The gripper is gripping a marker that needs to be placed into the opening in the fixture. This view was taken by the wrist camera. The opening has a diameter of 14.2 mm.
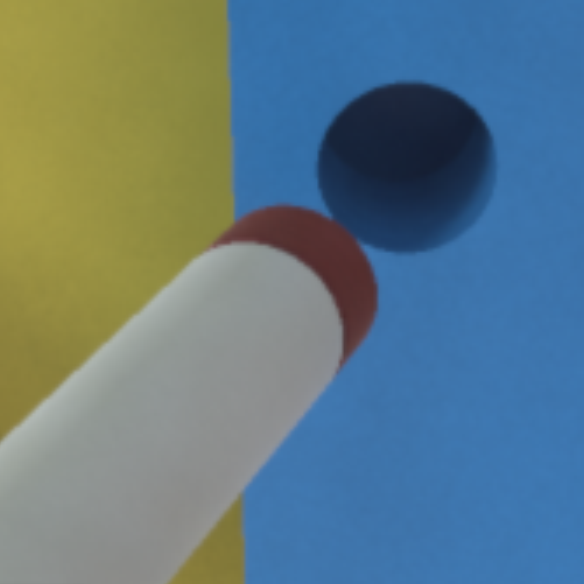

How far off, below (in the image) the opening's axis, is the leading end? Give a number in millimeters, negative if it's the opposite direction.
4.5

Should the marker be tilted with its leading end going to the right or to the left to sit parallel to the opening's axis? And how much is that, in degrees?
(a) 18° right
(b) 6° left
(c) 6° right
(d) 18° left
d

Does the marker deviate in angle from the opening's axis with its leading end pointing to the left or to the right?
Right

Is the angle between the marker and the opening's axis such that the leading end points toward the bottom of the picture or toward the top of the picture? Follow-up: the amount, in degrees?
Up, 6°
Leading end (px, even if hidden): [297, 282]
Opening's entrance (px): [406, 168]
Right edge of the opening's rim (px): [497, 172]
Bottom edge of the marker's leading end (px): [295, 349]
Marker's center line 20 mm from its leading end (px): [197, 390]
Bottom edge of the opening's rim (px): [400, 253]
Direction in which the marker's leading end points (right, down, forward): [0.47, -0.37, 0.80]

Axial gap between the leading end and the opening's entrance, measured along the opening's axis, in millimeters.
Can't tell exactly from nearly end-on: probably 6 to 24 mm. A look from the side would help.
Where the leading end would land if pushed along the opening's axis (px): [300, 217]
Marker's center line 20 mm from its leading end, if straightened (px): [293, 374]
